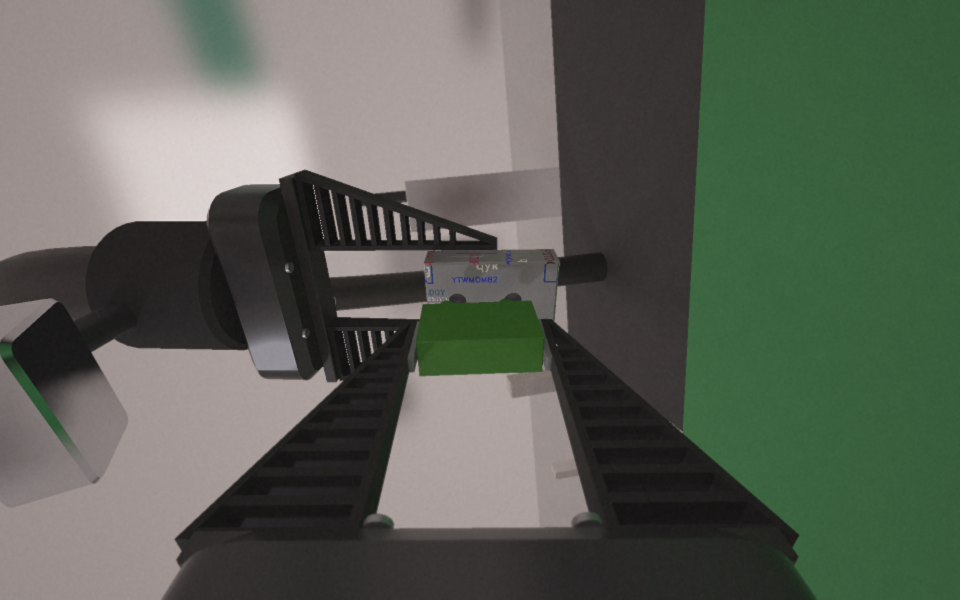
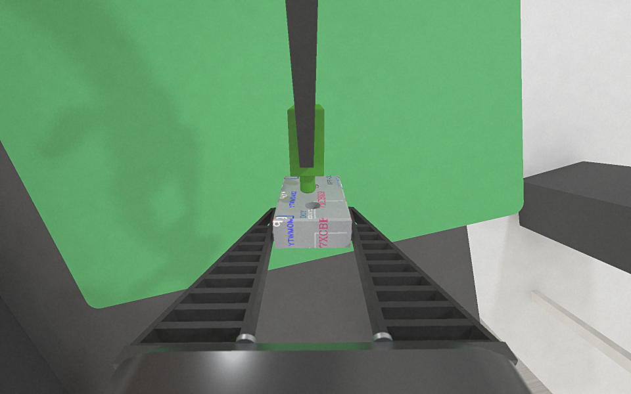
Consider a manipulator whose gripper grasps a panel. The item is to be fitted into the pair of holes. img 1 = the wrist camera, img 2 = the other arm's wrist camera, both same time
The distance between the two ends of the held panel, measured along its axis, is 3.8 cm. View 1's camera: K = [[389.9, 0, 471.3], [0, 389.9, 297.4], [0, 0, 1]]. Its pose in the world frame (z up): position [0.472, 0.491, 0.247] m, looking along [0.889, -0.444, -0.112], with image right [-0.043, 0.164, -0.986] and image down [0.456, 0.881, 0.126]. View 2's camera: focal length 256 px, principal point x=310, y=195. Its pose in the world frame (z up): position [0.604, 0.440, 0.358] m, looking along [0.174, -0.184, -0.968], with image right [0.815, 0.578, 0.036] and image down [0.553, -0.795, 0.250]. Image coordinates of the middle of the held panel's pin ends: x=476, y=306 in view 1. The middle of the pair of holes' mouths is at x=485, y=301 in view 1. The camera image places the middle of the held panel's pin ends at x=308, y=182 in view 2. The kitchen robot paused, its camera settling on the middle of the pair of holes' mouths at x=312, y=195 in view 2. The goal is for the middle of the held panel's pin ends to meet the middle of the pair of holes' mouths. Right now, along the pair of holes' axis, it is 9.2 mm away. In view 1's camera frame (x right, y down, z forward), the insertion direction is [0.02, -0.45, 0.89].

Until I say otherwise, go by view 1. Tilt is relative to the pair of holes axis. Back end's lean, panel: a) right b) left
a
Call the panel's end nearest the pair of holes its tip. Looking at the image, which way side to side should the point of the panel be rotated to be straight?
Right
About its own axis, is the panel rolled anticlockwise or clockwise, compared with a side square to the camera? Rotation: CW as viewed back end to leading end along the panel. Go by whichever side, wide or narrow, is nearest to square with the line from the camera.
Clockwise
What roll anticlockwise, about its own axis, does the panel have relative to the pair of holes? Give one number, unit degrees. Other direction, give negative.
0
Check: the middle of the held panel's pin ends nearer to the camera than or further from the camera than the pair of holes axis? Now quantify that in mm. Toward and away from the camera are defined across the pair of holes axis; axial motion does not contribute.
Nearer, 2.3 mm
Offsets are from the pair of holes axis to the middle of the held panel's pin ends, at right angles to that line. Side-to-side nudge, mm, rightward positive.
3.9 mm
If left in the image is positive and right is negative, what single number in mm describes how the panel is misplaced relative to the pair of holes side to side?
+3.9 mm
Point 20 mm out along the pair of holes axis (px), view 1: x=485, y=323
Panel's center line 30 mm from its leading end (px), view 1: x=479, y=345
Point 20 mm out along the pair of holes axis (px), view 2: x=312, y=160
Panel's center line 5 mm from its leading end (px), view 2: x=307, y=173
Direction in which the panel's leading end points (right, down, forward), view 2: [0.01, 0.93, 0.37]
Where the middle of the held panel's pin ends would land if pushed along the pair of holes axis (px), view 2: x=308, y=198
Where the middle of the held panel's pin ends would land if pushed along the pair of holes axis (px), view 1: x=476, y=296
